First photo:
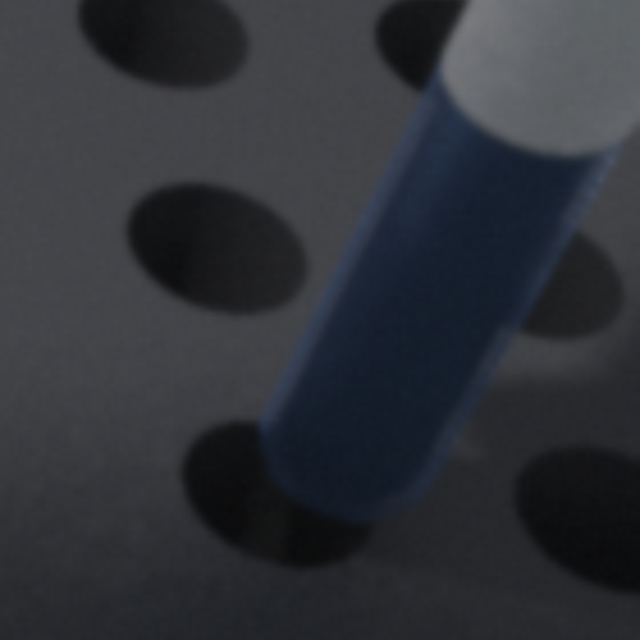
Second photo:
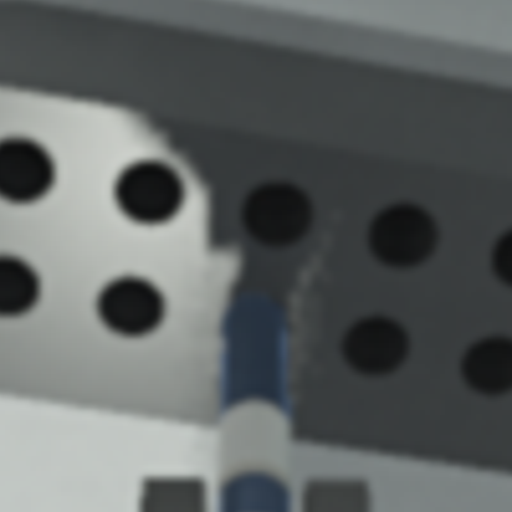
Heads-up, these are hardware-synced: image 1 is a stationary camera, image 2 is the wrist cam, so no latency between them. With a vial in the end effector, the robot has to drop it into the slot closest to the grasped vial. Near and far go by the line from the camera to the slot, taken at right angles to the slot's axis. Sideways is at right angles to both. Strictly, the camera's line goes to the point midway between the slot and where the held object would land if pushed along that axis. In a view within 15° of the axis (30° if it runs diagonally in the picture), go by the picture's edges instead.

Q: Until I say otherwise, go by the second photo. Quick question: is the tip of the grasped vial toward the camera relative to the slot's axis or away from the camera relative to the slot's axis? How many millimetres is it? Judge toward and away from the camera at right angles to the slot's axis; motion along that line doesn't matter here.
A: Toward, 2.9 mm
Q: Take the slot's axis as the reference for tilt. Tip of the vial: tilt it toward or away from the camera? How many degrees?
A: Away, 2°
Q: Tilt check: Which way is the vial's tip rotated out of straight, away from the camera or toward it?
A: The tip is rotated 2° toward the camera.
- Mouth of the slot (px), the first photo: (277, 492)
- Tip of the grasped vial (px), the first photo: (339, 461)
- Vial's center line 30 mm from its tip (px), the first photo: (530, 103)
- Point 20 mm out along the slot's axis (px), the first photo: (404, 263)
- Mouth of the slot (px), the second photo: (254, 326)
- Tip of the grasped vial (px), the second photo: (253, 317)
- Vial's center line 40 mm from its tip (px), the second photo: (253, 469)
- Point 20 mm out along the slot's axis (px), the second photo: (253, 392)
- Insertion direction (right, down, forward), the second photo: [-0.02, -0.45, 0.89]
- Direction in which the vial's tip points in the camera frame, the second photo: [-0.03, -0.49, 0.87]
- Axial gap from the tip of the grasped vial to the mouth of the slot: 2.5 mm
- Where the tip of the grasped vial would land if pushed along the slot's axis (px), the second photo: (254, 310)
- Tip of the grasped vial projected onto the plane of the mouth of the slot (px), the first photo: (324, 488)
